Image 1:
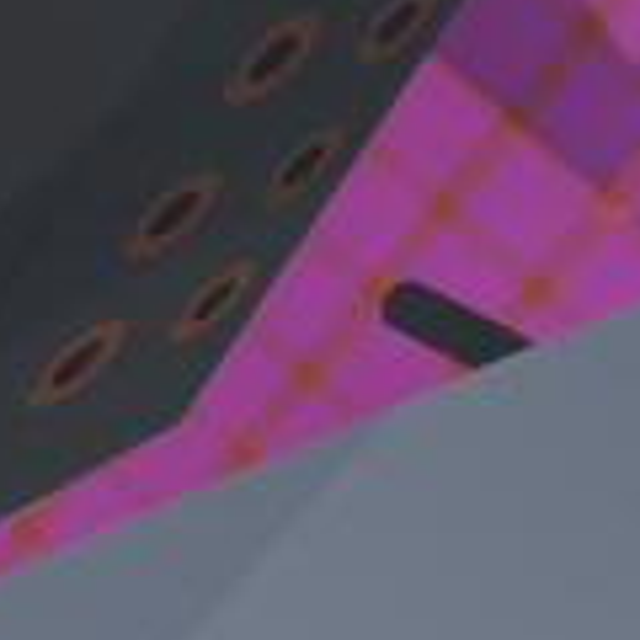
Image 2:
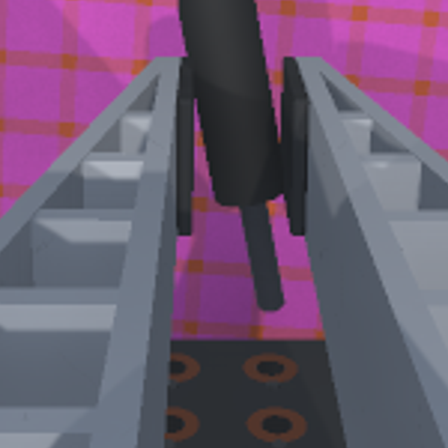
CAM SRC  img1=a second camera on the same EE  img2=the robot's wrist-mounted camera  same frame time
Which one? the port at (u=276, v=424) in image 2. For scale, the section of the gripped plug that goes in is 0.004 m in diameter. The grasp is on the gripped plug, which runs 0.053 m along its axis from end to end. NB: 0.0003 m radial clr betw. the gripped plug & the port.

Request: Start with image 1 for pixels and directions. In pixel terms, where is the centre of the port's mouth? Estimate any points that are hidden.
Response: [172, 214]
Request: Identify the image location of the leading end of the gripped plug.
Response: [392, 297]
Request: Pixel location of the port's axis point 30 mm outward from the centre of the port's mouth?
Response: [500, 463]
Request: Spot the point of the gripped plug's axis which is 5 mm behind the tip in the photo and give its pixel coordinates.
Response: [449, 327]
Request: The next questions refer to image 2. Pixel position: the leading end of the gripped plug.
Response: [271, 307]
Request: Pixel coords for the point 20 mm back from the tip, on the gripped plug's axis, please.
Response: [248, 178]
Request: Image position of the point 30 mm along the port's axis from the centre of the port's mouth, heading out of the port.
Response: [281, 227]
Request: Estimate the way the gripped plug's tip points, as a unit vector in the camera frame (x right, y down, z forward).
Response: [0.18, 0.95, 0.25]
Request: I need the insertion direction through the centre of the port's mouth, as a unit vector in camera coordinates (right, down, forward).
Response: [-0.01, 0.96, 0.27]
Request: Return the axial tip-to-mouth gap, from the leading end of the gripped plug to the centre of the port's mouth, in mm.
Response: 14.3
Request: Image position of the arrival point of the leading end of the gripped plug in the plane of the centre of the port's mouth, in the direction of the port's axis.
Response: [269, 396]
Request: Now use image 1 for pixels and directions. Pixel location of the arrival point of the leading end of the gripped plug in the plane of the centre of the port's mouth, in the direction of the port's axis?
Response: [242, 183]
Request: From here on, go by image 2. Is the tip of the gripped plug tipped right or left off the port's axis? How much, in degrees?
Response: 11 deg right
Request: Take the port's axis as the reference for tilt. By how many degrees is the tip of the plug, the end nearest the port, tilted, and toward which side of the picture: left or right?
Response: 11° to the right
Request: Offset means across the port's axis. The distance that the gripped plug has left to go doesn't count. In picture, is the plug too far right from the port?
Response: No
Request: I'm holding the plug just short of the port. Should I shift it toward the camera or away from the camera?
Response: I should shift it toward the camera.
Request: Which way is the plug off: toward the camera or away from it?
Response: Away from the camera, 7.3 mm.
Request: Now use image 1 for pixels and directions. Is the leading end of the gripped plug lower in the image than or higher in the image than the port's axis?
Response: higher
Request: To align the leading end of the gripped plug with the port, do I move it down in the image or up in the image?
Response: down
